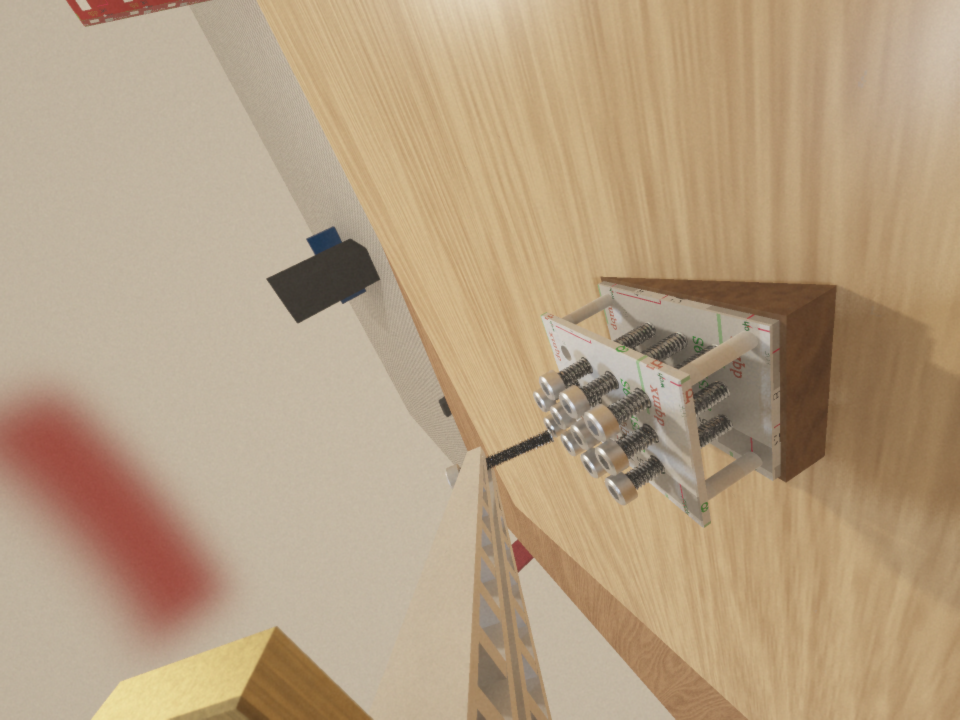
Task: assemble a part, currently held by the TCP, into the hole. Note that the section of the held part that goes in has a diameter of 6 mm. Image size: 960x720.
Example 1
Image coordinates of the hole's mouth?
(566, 353)
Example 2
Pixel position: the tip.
(551, 435)
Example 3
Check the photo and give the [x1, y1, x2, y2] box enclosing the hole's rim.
[560, 345, 571, 360]
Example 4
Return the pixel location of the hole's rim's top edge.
(561, 345)
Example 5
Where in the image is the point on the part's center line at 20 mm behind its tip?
(505, 455)
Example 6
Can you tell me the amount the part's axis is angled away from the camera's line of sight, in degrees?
84.4
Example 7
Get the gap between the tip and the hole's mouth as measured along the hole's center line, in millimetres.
17.8
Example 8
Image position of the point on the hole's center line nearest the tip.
(525, 375)
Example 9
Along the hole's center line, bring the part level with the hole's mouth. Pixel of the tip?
(588, 412)
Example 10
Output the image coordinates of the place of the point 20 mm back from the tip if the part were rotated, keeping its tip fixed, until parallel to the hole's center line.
(507, 461)
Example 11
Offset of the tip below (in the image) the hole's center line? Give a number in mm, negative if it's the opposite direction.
24.1
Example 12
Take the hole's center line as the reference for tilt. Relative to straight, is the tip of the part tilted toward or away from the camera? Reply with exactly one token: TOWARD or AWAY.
TOWARD
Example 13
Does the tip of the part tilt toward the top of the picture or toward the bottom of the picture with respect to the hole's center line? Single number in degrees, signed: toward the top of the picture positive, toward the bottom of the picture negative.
-6.3
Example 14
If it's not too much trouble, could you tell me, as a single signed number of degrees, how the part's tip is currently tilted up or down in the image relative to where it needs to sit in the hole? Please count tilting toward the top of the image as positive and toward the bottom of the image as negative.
-6.3°
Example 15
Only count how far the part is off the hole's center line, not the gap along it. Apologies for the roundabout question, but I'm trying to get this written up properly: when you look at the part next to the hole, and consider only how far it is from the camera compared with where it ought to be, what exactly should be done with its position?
Move it closer to the camera
